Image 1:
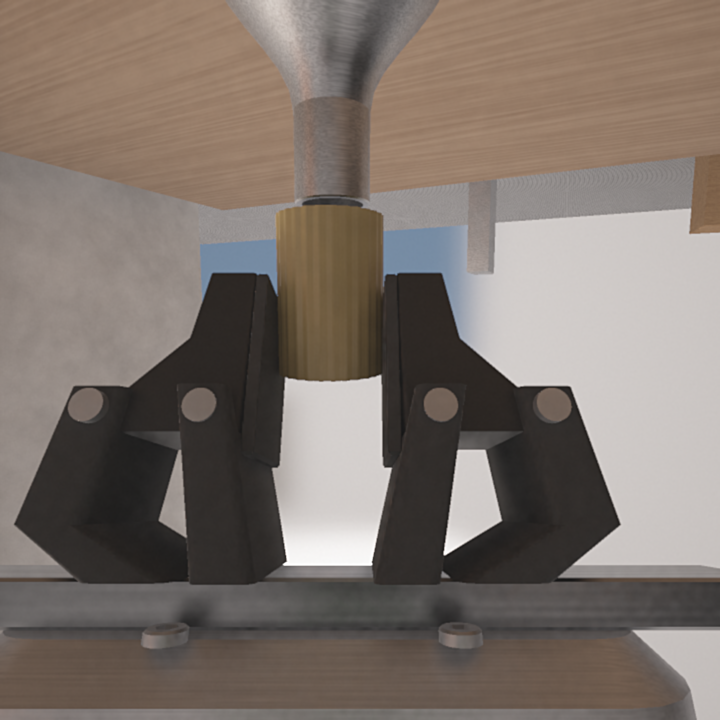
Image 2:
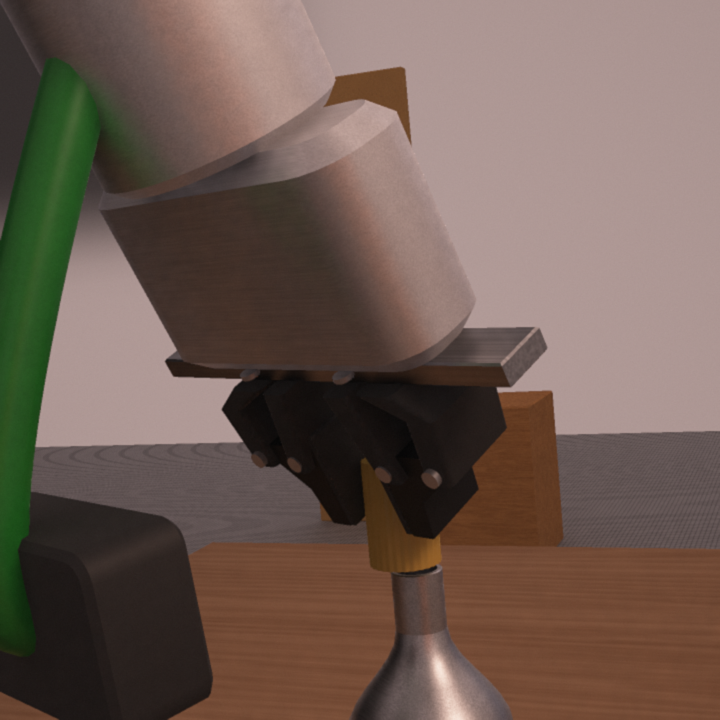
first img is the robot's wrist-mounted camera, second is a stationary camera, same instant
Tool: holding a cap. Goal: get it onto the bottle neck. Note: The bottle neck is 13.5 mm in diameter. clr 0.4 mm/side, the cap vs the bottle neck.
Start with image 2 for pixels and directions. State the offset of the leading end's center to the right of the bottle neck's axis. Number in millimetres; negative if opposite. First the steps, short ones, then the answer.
Leading end at [405, 562], bottle neck at [416, 568]
Gap along the axis ≈ 2.7 mm
Pushed straight on, it lands at [406, 572]
Its miss has a component of 10.0 px left
Scale that way ≈ 3.88 px/mm
Offset = 10.0 / 3.88 = 2.6 mm
Answer: -2.6

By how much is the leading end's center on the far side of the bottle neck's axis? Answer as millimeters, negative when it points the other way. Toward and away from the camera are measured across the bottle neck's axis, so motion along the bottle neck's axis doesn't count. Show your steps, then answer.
Image 2: leading end at [405, 562], bottle neck at [416, 568]
Image 1: leading end at [330, 216], bottle neck at [332, 205]
Let g be the gap along the axis, d the offset away from image 2's camera, and s the offset to the right in image 2
s ≈ -2.6 mm
In image 2 it looks 1.9 mm out along the axis: 0.96 g + 0.27 d = 1.9
In image 1 it looks -0.5 mm across the axis (right is positive): 0.76 d - 0.65 s = -0.5
Solving: g = 2.8 mm, d = -2.9 mm
Answer: -2.9

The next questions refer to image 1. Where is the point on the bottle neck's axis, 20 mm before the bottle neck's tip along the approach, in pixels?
[333, 316]

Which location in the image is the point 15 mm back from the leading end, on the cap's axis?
[330, 304]

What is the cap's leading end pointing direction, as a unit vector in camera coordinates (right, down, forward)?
[0.00, -0.99, -0.11]

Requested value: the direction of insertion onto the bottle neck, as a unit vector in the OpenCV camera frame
[0.00, -0.99, -0.11]

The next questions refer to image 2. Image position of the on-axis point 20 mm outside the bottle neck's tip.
[409, 493]

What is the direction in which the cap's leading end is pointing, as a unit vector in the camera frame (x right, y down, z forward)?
[0.09, 0.99, 0.09]

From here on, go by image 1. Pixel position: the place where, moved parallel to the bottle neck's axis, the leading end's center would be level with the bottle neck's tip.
[329, 200]

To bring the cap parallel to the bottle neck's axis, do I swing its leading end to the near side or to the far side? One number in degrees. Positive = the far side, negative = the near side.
0
